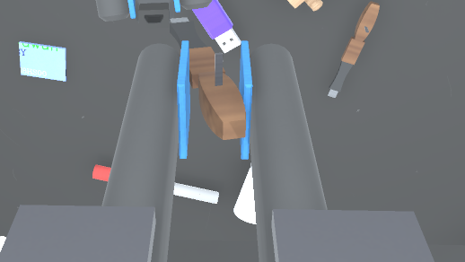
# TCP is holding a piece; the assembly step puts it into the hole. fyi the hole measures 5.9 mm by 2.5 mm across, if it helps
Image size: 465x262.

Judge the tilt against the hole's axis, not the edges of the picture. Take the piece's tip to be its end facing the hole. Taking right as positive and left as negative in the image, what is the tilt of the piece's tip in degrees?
-10°
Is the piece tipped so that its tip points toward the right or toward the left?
Its tip points toward the left.
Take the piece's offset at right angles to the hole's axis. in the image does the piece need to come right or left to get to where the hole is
left
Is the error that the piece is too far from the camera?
No
